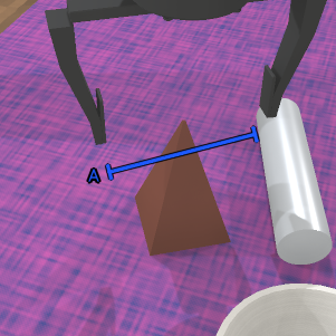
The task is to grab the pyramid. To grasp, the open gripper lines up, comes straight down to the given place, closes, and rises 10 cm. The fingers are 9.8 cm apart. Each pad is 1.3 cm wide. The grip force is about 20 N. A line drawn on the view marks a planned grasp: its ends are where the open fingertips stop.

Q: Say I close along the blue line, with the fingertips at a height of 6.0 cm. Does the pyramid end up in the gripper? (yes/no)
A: yes
